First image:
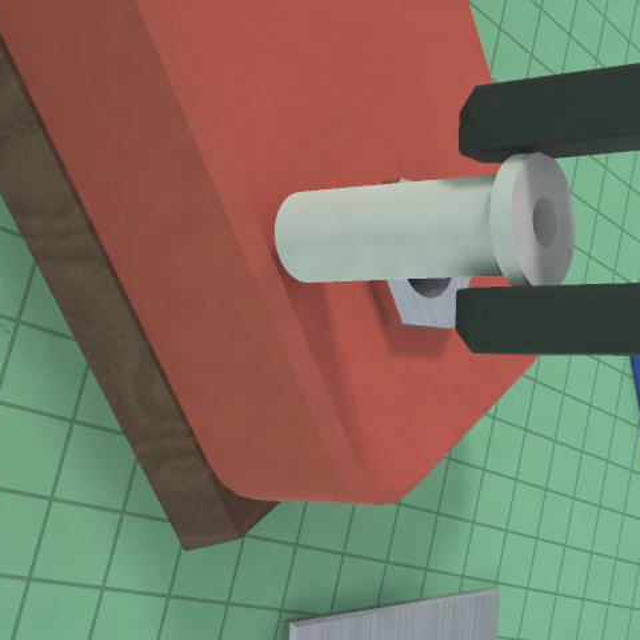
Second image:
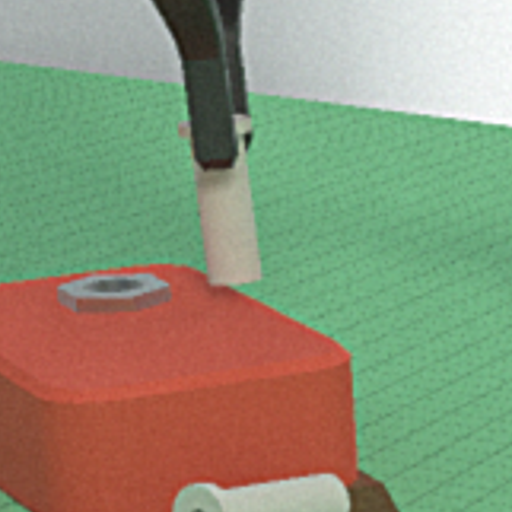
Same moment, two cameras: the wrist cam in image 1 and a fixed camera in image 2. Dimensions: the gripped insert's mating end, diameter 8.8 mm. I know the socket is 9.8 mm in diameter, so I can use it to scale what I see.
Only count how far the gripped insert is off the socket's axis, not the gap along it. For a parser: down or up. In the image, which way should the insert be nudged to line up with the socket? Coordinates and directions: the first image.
down
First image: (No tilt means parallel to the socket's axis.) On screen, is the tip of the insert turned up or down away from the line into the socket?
up
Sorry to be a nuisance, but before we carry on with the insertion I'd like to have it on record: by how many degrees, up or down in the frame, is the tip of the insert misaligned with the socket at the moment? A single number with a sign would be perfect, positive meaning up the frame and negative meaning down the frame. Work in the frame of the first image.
+3°
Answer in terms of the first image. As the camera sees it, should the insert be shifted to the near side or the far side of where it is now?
the far side
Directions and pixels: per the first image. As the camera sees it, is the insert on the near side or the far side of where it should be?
the near side
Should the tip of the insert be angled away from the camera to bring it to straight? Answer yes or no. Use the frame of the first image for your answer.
yes
